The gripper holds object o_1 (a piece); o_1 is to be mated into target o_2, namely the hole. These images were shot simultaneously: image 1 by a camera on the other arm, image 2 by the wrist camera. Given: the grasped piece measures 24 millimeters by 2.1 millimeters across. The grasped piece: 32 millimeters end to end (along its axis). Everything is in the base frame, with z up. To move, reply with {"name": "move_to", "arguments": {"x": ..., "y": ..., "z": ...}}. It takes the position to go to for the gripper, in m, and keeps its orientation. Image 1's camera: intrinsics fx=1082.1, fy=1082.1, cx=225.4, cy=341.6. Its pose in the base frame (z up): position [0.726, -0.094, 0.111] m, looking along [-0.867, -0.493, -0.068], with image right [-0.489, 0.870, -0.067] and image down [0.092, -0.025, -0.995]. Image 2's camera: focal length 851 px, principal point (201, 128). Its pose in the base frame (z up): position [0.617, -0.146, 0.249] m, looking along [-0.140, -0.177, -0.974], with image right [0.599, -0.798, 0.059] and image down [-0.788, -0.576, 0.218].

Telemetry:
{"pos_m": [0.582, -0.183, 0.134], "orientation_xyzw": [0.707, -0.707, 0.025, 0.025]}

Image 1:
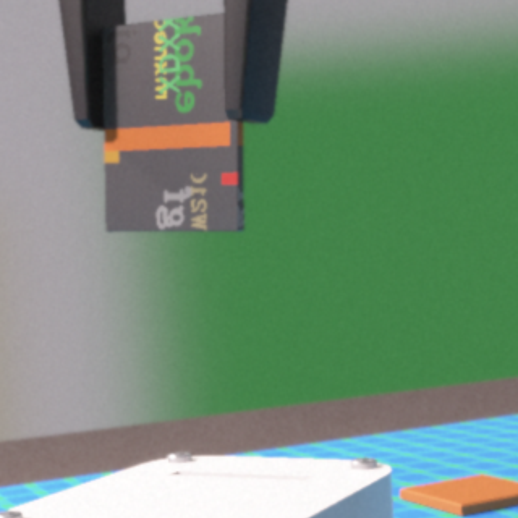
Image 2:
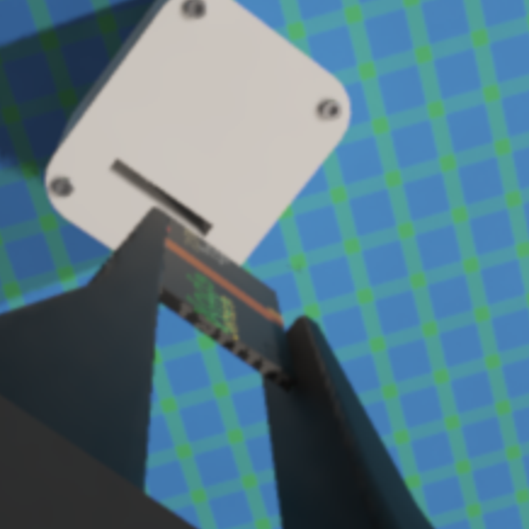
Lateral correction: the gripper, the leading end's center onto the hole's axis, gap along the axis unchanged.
{"name": "move_to", "arguments": {"x": 0.575, "y": -0.178, "z": 0.134}}
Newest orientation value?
[0.707, -0.707, 0.025, 0.025]
